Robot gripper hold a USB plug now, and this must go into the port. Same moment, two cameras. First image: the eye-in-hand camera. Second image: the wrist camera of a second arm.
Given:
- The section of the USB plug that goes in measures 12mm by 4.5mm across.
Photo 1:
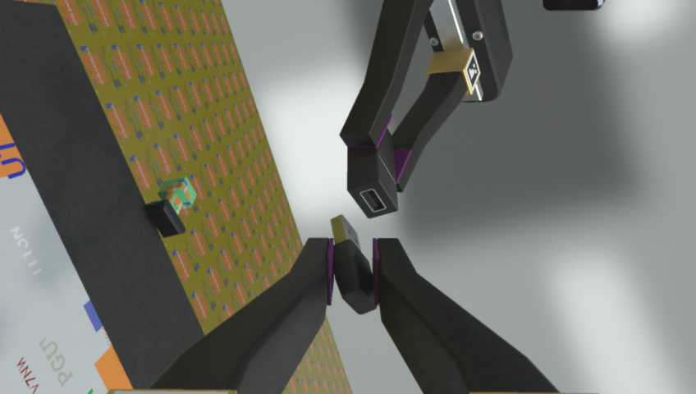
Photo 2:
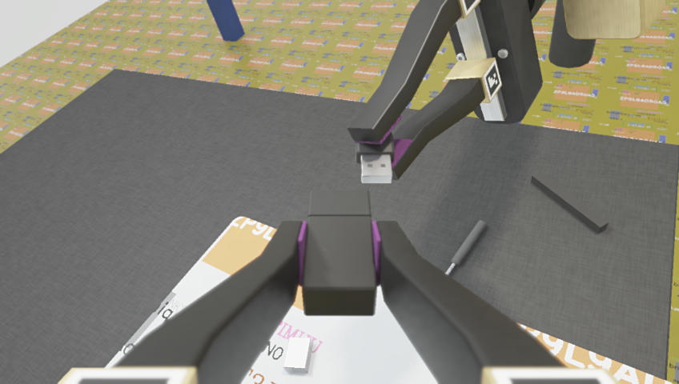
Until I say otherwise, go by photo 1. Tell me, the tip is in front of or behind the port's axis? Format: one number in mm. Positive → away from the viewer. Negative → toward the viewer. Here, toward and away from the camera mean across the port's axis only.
-11.6
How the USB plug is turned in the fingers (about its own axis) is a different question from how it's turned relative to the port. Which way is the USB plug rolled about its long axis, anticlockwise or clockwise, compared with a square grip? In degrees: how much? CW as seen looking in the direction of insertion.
25 degrees anticlockwise
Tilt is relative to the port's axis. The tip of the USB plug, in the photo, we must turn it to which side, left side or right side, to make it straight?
right
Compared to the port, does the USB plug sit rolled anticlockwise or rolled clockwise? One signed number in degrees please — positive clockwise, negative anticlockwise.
1
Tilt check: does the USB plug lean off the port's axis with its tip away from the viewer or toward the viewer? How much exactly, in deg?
5 degrees away
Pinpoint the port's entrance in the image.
(373, 200)
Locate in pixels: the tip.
(343, 226)
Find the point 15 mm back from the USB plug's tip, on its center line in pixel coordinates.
(351, 262)
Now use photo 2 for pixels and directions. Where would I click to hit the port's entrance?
(339, 204)
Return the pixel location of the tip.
(376, 179)
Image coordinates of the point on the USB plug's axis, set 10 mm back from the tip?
(375, 161)
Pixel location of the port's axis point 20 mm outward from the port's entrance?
(339, 170)
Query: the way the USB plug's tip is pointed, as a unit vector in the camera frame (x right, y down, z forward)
[0.00, 0.77, -0.63]
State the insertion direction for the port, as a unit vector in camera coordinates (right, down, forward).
[0.00, 0.63, -0.77]
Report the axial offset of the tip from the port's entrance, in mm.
20.3
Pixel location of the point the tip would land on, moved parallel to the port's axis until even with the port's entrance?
(380, 213)
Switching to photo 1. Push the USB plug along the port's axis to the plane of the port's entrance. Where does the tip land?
(344, 180)
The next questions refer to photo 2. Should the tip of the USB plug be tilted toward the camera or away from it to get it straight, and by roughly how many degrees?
Toward the camera, 11°
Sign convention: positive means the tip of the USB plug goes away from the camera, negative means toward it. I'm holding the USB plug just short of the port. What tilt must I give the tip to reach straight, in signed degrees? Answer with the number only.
-11
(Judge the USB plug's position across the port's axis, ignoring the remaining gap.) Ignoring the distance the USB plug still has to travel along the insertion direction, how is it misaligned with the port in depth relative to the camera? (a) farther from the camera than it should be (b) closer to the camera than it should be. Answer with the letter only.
a
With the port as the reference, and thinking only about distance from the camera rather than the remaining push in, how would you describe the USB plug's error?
Further from the camera than the target
